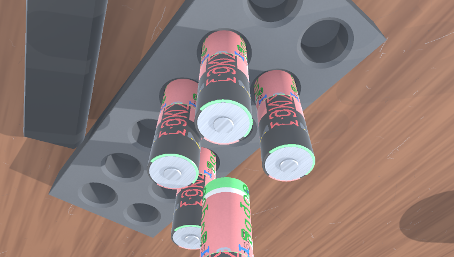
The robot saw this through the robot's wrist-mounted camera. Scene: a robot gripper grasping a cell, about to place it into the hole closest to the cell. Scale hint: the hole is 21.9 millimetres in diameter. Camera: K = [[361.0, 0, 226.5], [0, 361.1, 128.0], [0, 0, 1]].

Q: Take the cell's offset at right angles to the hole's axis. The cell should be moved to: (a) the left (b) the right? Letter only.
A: b
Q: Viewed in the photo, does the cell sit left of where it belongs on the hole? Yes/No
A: Yes
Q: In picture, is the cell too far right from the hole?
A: No
